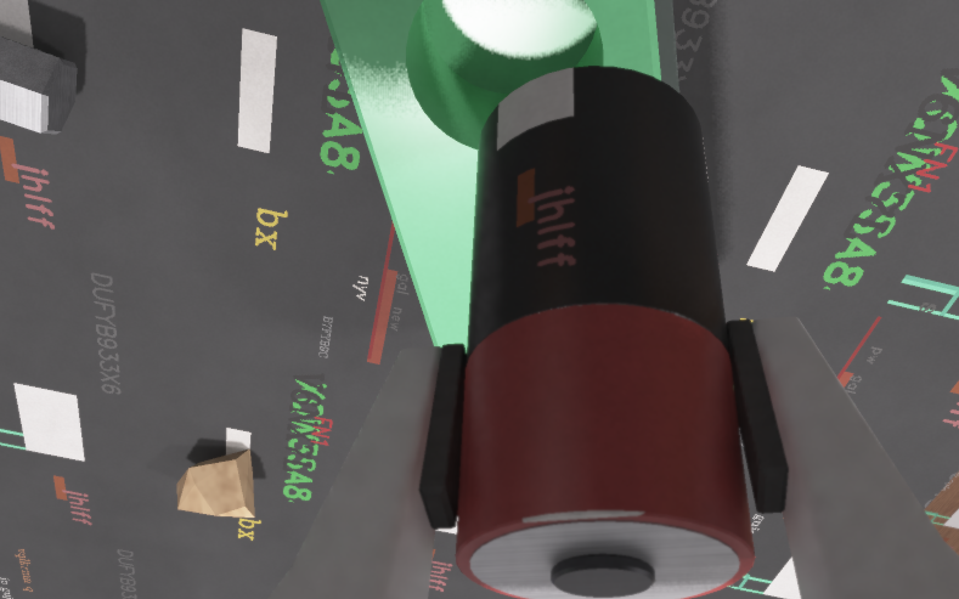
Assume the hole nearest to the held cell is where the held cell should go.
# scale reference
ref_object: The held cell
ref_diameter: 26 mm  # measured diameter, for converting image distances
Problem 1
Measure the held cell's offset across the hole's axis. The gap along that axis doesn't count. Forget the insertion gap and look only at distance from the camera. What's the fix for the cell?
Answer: Move it toward the camera.
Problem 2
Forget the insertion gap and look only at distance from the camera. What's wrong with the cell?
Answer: Too far from the camera.
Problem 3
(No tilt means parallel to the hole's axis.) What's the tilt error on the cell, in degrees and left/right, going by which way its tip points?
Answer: 1.6° left
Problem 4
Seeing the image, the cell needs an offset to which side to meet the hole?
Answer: The left
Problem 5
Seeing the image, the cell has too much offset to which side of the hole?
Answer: The right
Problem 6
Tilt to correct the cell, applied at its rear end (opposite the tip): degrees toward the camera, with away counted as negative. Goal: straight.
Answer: 17.9°
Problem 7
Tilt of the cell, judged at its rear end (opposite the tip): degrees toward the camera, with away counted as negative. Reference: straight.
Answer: -17.9°
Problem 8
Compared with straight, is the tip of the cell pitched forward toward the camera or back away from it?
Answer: The tip is pitched forward toward the camera.
